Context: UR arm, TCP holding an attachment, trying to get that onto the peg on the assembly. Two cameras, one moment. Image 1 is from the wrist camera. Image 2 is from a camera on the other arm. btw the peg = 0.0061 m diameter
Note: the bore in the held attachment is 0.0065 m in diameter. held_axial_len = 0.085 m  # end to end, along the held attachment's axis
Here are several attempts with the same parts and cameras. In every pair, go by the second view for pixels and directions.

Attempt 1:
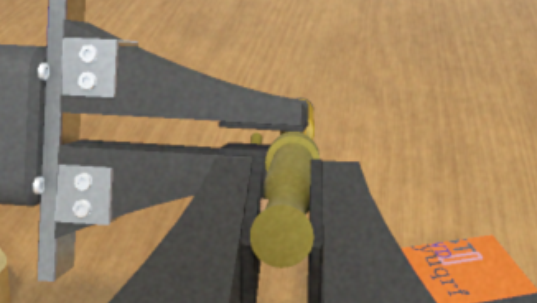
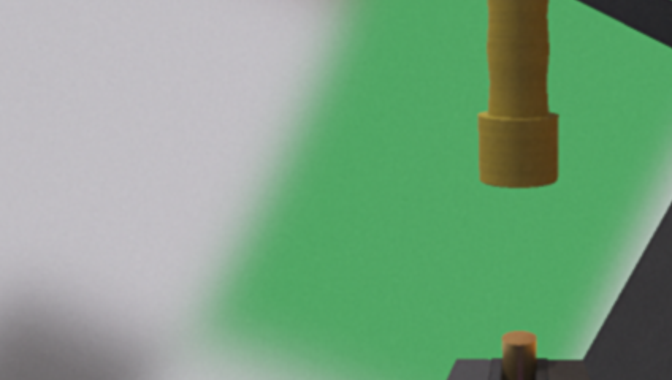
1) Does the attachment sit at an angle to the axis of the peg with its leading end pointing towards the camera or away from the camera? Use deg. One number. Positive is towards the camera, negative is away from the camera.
0.0
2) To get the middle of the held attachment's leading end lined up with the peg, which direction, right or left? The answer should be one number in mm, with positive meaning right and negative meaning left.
0

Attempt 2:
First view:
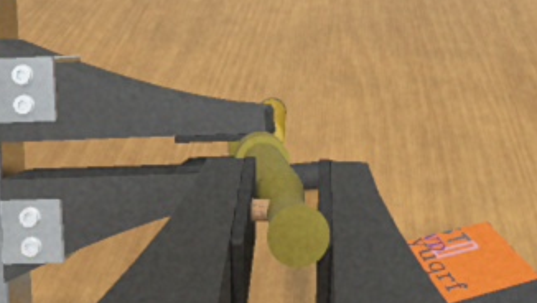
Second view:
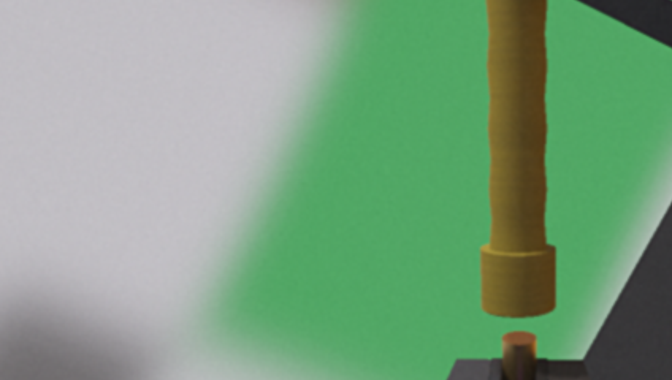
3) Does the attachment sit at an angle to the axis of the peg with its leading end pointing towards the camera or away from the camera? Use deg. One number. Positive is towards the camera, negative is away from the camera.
5.8
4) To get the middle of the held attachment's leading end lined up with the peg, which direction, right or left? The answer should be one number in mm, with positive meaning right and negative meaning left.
0

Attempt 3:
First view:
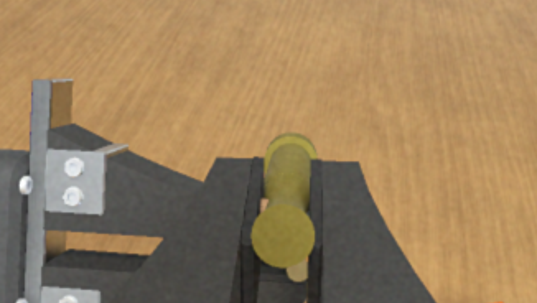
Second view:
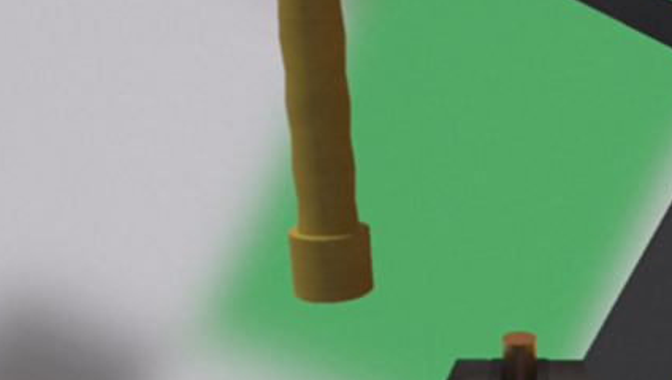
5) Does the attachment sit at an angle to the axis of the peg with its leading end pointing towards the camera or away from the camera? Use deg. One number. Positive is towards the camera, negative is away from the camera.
0.5
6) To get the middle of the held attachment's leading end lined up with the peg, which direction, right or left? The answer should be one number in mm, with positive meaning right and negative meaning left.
31

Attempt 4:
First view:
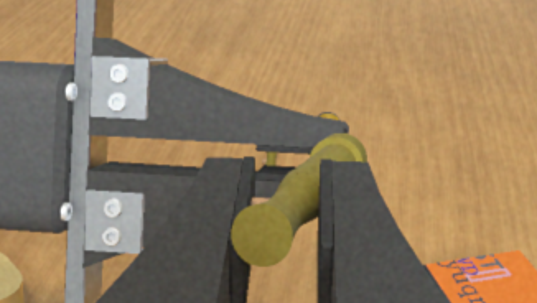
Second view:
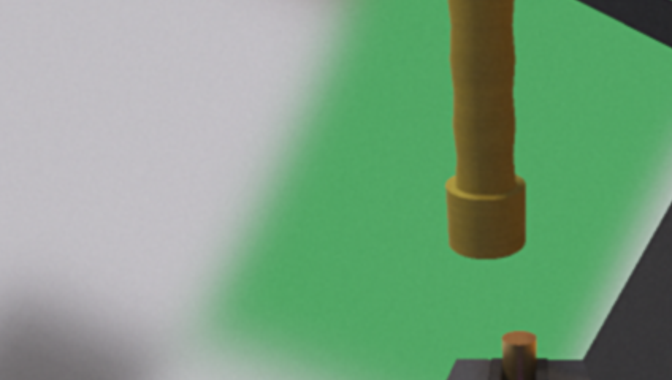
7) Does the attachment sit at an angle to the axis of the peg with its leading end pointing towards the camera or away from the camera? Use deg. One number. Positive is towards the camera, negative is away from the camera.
-10.0
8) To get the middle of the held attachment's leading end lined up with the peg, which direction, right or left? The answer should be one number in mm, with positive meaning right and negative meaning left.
5
